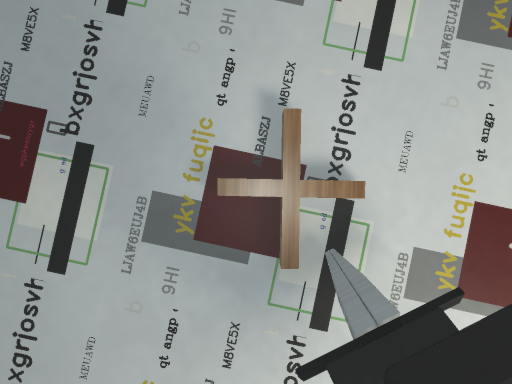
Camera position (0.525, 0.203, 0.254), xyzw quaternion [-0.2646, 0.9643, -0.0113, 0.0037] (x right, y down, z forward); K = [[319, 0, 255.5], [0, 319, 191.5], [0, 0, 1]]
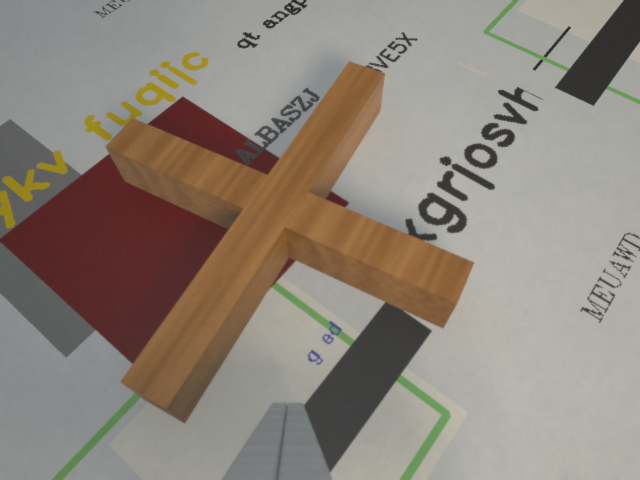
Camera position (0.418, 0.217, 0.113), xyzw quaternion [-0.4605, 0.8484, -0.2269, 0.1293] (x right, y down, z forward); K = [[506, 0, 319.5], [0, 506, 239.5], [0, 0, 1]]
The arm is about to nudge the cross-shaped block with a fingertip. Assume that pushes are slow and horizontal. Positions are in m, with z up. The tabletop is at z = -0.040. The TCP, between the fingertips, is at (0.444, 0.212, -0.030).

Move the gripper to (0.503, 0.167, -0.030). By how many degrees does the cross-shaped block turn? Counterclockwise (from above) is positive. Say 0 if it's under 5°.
17
